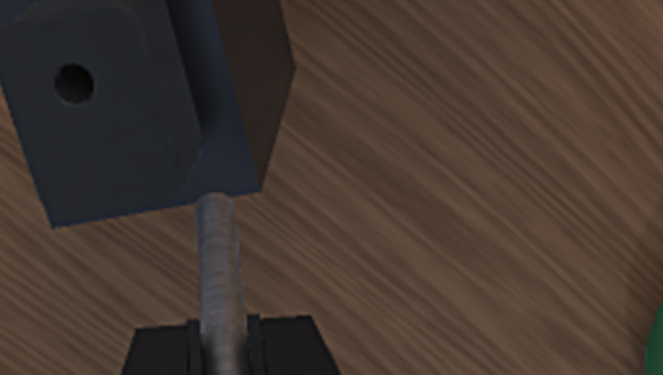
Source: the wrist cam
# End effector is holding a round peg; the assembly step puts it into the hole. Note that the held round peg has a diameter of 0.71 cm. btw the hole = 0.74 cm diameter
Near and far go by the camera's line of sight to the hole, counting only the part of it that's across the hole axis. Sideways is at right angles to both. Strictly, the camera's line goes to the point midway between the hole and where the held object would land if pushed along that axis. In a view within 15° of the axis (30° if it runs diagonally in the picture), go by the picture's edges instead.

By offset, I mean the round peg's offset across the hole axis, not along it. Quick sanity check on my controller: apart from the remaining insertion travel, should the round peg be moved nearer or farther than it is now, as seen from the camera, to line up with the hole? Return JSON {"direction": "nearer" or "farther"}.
{"direction": "nearer"}
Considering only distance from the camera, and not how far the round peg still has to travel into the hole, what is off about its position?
It is too far from the camera
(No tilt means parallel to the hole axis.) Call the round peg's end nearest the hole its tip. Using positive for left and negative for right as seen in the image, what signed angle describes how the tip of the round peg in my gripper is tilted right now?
17.7°
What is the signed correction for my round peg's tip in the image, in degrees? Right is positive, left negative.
17.7°
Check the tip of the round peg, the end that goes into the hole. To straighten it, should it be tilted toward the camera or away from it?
Away from it
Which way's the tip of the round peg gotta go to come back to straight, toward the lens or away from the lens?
Away
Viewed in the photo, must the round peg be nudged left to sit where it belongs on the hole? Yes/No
Yes
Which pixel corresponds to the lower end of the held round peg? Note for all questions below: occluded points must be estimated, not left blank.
(214, 204)
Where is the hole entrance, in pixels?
(73, 85)
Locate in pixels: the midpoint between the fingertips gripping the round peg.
(225, 349)
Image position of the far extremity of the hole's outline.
(64, 101)
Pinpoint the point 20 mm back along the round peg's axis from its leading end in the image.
(220, 283)
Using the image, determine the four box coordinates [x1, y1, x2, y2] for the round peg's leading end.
[200, 193, 229, 215]
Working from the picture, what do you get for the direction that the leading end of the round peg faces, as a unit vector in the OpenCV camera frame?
[-0.05, -0.69, 0.72]
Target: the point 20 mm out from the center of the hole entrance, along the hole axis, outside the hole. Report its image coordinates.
(37, 123)
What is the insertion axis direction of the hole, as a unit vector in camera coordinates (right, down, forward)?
[0.16, -0.48, 0.86]
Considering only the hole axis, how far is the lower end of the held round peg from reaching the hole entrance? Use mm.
3.9 mm
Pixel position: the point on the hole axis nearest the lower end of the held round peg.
(66, 92)
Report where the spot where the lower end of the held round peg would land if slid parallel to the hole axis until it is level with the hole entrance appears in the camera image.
(218, 195)
